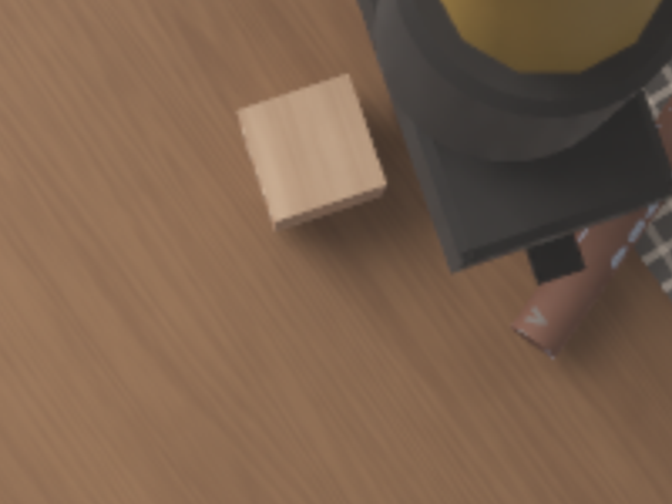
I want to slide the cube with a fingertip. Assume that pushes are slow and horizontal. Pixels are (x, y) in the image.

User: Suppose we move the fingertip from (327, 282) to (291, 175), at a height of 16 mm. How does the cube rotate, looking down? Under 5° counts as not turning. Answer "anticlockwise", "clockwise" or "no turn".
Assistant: clockwise
